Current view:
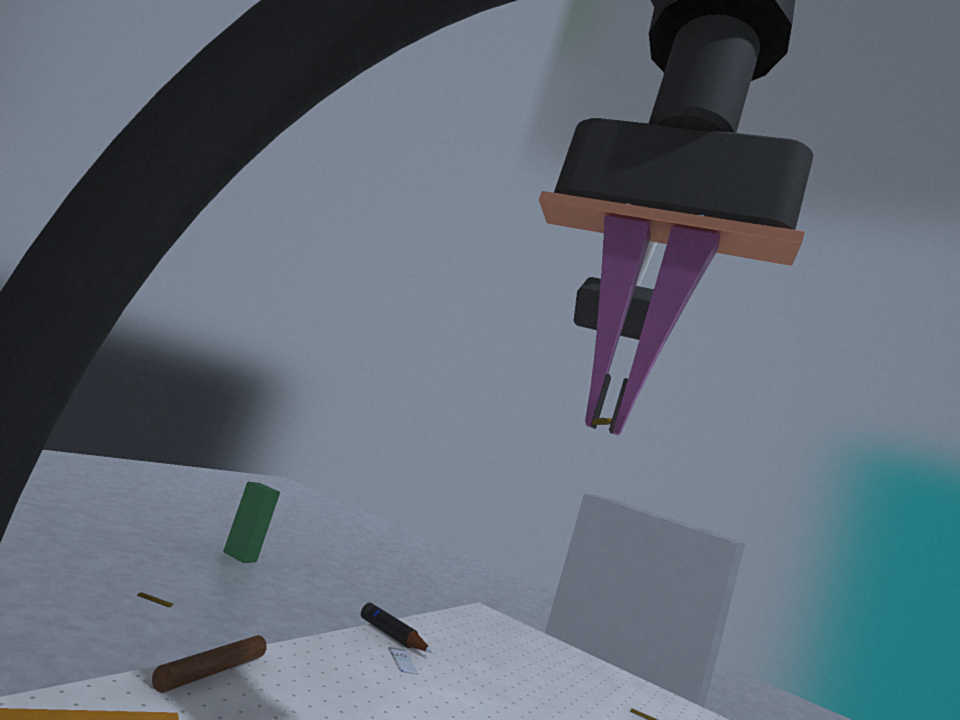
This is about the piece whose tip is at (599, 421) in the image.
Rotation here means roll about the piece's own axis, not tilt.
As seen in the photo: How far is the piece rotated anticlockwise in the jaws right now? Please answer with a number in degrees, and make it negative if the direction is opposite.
27
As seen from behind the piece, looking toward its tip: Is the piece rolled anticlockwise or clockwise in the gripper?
clockwise
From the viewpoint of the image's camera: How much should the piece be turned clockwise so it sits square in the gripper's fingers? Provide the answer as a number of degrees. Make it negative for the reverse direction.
27
